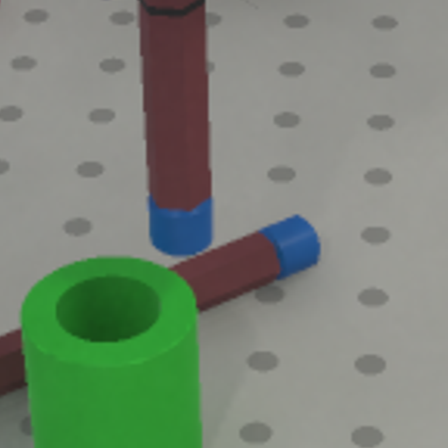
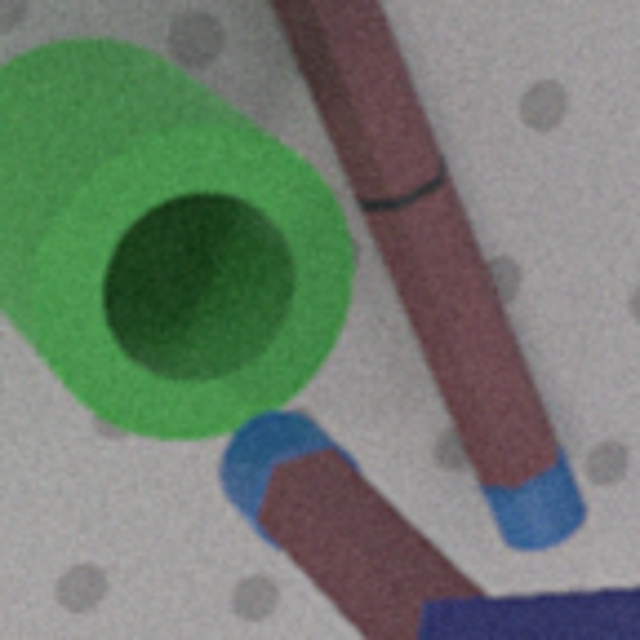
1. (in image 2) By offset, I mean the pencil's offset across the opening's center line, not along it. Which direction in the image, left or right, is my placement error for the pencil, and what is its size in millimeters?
Right, 1.9 mm

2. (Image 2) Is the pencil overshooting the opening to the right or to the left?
right

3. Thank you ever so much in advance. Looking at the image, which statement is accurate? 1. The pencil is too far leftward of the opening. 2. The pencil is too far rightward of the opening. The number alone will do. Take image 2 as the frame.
2

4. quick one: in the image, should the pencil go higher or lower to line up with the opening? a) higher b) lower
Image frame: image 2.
a
